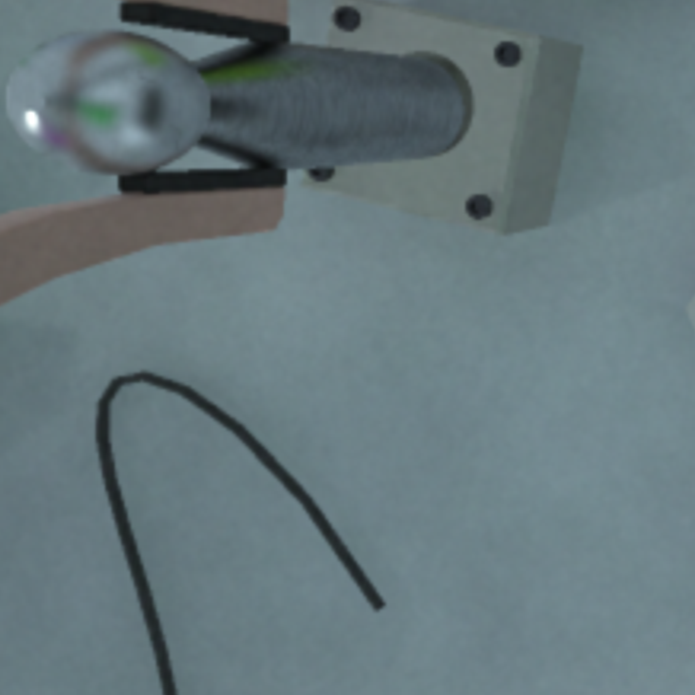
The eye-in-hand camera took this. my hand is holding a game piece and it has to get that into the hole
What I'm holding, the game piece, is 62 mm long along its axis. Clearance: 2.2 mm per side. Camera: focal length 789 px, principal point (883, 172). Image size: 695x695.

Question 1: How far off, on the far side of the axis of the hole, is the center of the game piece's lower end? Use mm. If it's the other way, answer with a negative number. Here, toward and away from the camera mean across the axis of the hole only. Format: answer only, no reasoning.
-17.2
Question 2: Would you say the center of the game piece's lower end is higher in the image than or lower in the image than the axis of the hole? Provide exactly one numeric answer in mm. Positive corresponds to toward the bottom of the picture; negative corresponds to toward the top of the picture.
+0.9
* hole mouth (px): (423, 104)
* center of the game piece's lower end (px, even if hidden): (415, 108)
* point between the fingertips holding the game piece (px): (275, 106)
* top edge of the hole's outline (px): (424, 51)
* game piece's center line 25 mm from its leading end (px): (309, 106)
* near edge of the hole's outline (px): (473, 107)
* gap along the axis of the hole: 26.6 mm
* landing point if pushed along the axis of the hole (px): (498, 112)
